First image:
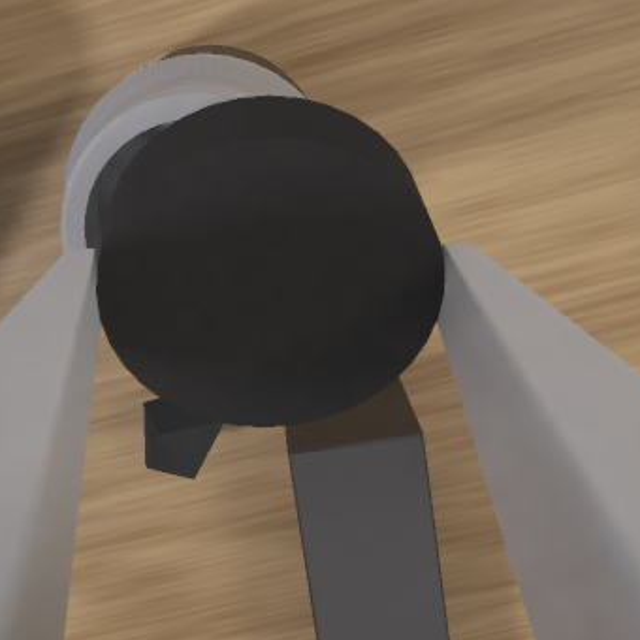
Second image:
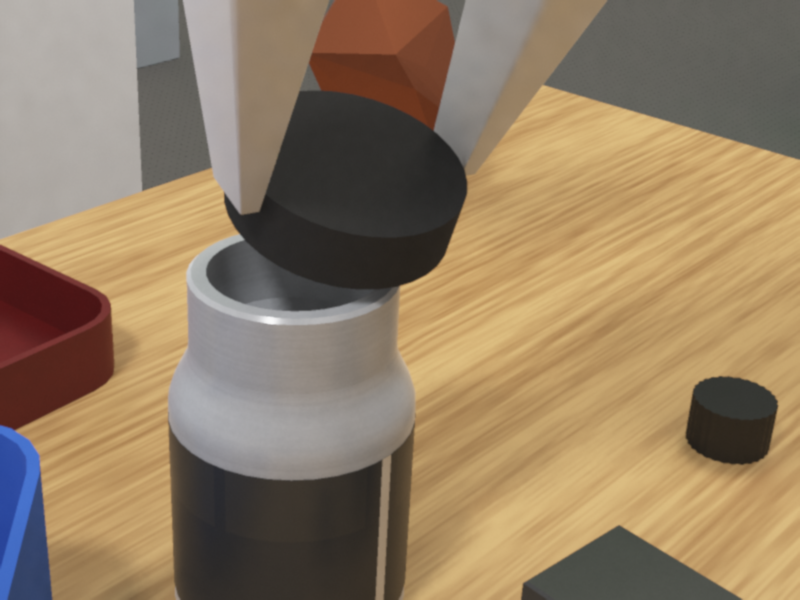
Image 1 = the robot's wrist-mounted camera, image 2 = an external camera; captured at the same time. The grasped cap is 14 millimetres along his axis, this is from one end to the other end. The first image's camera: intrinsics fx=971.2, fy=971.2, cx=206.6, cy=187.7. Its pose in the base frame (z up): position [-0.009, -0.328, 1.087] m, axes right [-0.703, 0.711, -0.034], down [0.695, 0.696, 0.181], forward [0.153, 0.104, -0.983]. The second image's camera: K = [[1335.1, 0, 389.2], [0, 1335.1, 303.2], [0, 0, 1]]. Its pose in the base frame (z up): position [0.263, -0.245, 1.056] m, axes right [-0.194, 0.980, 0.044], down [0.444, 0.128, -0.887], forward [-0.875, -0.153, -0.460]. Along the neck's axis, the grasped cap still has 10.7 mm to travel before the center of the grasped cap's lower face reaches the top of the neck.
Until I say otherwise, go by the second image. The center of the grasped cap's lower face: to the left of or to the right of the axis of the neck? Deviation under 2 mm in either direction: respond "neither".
right
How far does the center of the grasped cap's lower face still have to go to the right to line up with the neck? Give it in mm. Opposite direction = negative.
-9
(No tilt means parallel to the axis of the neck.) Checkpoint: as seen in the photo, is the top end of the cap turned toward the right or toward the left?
right
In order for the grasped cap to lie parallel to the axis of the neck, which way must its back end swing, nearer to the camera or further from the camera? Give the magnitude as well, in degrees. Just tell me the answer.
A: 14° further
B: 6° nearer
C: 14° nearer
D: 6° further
A
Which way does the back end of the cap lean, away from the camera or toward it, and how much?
Toward the camera, 14 degrees.
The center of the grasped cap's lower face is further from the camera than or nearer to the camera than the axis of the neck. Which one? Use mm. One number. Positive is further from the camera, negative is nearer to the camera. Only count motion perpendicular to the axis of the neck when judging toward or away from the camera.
6
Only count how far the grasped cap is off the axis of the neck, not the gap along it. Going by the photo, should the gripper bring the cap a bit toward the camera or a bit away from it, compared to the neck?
A bit toward the camera, 6 mm.
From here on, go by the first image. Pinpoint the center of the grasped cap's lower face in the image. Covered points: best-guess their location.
[264, 242]
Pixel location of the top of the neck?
[196, 230]
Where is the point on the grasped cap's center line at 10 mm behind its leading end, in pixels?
[268, 279]
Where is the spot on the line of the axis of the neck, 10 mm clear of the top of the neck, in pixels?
[193, 245]
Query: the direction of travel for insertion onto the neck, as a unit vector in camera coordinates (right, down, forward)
[0.03, -0.18, 0.98]
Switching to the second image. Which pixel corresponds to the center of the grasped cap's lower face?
[337, 212]
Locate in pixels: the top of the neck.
[294, 270]
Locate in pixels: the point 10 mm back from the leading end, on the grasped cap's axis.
[348, 174]
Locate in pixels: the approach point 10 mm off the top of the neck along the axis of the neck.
[294, 226]
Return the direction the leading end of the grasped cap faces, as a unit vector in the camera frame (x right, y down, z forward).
[-0.25, 0.73, 0.64]
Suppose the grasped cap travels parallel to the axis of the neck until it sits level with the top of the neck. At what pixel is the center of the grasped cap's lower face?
[336, 258]
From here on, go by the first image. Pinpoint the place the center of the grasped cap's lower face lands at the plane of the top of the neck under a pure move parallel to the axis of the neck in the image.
[262, 226]
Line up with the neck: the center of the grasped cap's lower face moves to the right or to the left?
left
